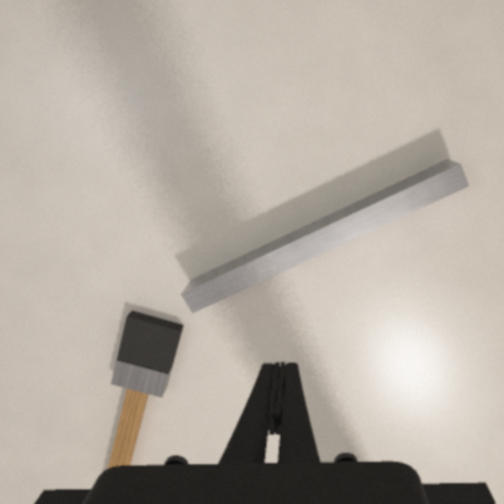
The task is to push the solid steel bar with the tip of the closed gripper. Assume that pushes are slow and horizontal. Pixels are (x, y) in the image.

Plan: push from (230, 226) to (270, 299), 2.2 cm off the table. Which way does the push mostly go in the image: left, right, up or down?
down

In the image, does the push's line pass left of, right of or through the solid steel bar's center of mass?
Left of it

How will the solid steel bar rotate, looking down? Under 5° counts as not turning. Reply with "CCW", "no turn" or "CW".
CCW
